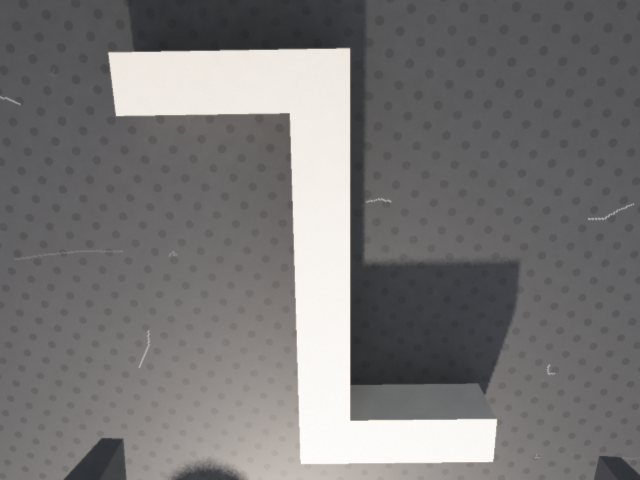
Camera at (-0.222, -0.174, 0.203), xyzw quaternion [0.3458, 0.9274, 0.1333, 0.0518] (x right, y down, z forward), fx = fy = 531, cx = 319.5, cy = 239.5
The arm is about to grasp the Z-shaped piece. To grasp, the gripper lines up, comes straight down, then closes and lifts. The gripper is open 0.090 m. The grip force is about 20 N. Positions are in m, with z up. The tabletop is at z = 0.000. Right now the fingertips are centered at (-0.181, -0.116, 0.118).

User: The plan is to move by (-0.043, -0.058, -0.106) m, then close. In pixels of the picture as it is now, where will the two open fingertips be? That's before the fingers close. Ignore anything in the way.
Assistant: (198, 77) and (458, 87)

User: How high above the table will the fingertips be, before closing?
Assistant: 0.011 m

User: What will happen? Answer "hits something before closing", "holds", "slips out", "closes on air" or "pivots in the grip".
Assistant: hits something before closing
